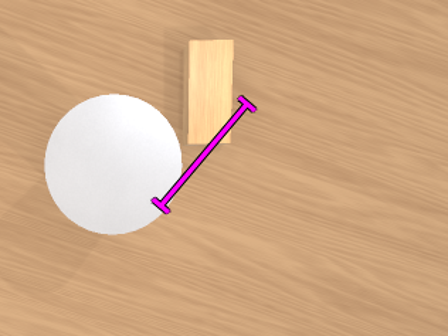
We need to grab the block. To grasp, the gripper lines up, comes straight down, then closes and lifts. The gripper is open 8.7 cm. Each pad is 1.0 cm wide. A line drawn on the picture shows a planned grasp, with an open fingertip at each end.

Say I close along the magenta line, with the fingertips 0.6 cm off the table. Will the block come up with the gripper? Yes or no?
No
